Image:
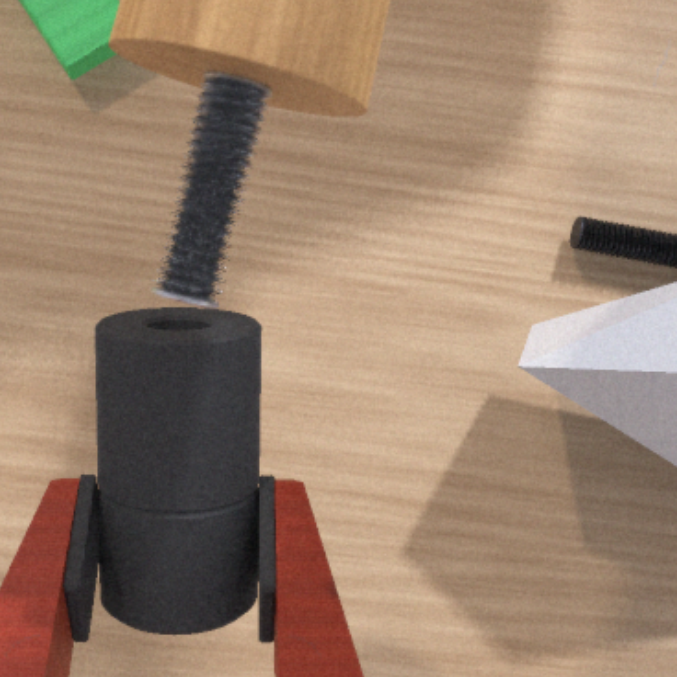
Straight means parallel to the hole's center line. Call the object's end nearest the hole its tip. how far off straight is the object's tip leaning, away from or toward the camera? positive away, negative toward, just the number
-7°
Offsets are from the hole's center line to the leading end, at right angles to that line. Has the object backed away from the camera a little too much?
No
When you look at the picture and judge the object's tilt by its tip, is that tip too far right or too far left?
The tip is too far left.
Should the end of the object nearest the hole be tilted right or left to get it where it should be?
right
